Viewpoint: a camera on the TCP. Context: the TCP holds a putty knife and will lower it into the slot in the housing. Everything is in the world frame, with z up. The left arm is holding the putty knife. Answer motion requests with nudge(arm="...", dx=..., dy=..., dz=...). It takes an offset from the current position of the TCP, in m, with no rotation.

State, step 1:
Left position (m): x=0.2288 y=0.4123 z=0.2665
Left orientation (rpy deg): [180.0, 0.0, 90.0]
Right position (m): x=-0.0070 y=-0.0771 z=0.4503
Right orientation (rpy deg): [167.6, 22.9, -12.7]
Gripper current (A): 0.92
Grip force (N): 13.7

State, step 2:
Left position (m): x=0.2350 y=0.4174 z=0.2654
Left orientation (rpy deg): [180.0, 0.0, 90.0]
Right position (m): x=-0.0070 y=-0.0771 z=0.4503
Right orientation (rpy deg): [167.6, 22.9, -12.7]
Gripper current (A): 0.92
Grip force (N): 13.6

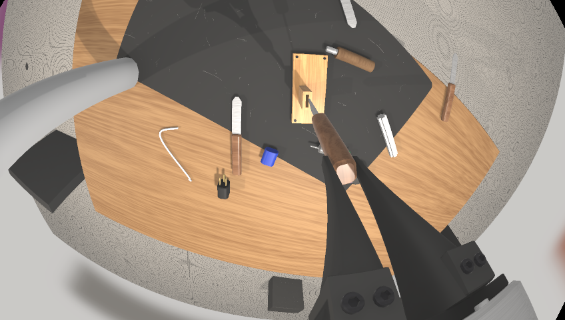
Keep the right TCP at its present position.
nudge(arm="right", dx=0.0000, dy=0.0000, dz=0.0000)
